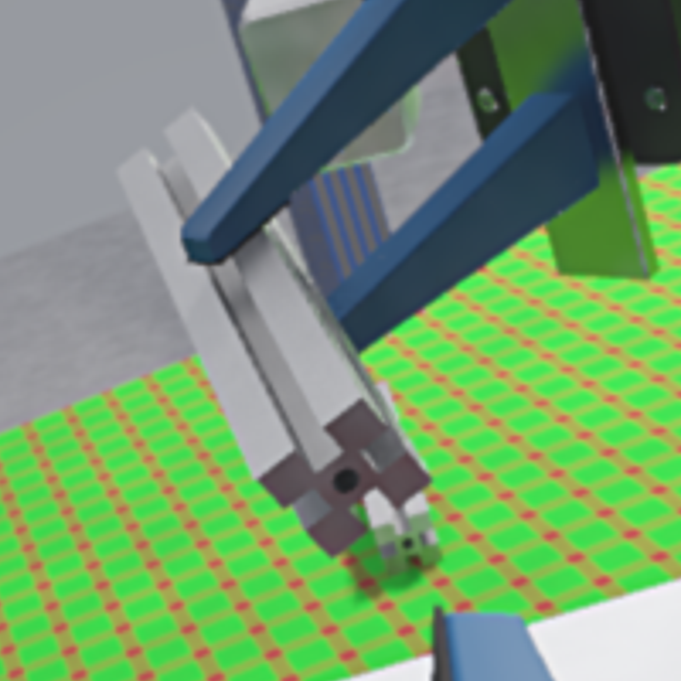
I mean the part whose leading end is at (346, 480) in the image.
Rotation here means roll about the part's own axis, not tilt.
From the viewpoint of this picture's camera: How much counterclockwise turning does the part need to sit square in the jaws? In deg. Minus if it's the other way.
-17.5
